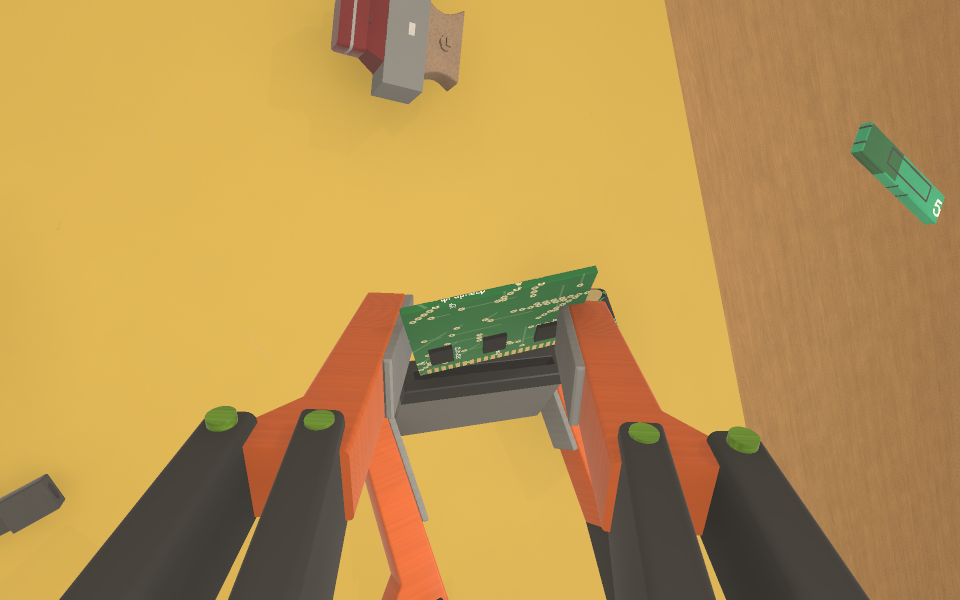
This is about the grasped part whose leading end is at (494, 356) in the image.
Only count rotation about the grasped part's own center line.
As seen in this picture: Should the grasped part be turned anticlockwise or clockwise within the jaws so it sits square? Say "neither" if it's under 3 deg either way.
clockwise

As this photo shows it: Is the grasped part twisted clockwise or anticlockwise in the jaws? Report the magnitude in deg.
anticlockwise, 16 deg

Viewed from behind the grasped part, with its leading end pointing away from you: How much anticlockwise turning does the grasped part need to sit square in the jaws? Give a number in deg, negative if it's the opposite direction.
-16

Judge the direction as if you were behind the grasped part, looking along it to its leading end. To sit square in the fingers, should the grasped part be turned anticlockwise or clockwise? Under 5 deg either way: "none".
clockwise
